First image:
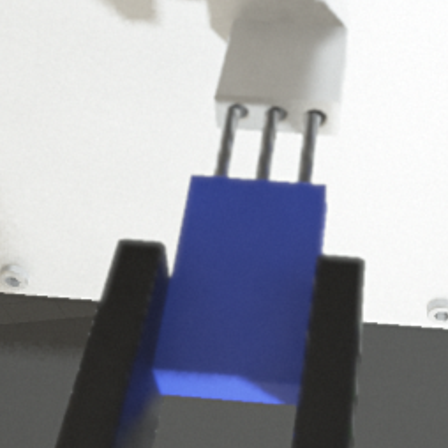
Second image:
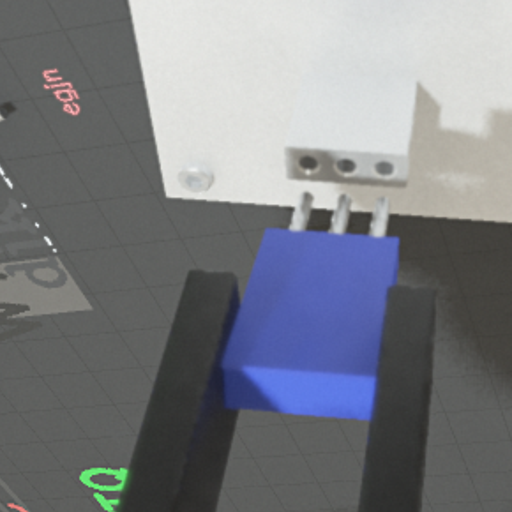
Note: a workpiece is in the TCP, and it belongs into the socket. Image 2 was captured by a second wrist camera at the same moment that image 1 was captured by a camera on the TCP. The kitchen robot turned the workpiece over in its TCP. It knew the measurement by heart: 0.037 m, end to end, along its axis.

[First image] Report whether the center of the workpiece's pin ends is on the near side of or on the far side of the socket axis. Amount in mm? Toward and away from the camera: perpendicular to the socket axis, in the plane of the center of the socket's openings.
Near side, 3 mm
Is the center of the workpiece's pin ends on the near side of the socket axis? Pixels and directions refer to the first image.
Yes
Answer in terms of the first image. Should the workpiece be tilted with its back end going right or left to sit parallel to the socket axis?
Left
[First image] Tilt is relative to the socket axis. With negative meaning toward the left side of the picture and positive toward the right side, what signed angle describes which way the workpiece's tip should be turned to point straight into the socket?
+2°
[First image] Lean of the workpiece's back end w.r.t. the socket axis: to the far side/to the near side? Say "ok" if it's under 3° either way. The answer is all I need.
Far side
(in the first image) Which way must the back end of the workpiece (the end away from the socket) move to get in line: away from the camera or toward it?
Toward it
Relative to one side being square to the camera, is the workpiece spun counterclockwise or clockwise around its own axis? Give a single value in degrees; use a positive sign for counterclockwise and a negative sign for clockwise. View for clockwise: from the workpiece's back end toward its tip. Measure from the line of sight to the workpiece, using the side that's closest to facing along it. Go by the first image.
8
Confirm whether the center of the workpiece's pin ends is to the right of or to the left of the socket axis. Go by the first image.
Left
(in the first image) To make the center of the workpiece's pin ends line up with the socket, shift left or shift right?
Right
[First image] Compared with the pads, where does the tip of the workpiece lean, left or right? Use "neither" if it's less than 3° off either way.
neither
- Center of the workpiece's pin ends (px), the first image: [272, 114]
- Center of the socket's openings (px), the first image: [276, 115]
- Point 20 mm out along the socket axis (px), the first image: [255, 230]
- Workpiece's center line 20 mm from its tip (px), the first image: [251, 253]
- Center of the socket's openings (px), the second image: [346, 167]
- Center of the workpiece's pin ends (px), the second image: [344, 200]
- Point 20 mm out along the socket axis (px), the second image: [325, 282]
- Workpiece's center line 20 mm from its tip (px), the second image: [322, 295]
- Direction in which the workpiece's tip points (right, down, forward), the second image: [0.09, -0.53, 0.84]
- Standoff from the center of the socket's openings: 3 mm
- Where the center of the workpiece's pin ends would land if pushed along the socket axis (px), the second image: [347, 183]
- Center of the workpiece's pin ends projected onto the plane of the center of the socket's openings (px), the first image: [275, 98]
